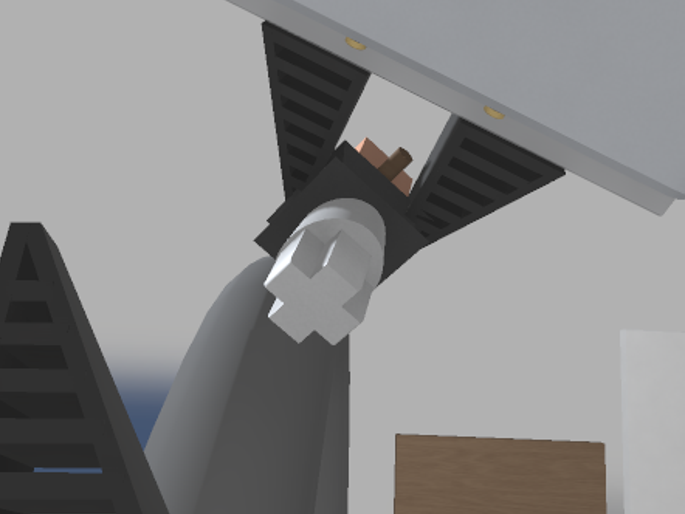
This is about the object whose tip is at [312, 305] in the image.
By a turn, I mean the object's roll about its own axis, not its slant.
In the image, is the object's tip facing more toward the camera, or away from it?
toward

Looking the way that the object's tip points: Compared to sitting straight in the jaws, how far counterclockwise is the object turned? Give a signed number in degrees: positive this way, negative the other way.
+17

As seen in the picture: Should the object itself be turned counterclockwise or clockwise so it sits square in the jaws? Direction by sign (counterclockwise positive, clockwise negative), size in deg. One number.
+17

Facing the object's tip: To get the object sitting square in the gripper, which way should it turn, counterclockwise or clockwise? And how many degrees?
counterclockwise, 17°

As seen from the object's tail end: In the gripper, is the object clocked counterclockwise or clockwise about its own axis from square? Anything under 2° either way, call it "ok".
counterclockwise
